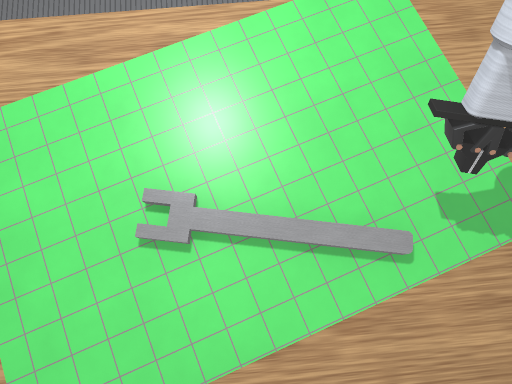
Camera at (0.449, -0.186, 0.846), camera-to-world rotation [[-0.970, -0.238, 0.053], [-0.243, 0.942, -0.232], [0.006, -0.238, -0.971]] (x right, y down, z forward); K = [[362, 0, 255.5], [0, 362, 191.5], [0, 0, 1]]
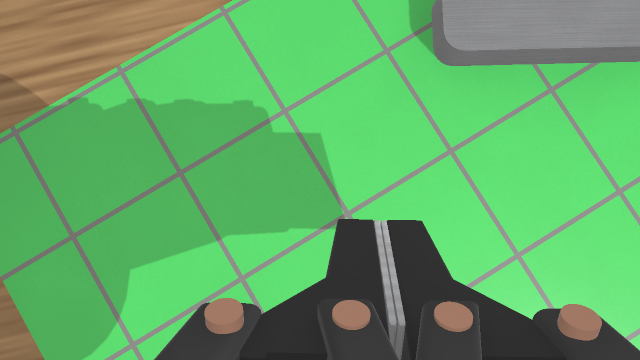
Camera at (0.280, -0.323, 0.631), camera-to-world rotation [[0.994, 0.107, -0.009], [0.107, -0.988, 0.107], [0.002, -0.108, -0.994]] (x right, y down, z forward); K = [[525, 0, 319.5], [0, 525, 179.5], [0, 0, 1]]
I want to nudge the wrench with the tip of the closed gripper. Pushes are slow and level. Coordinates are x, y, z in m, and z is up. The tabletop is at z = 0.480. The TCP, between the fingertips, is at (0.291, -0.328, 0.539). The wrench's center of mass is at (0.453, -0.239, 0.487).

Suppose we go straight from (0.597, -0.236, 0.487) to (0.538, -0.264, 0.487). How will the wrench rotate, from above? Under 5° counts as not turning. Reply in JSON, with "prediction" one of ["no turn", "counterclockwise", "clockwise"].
{"prediction": "clockwise"}
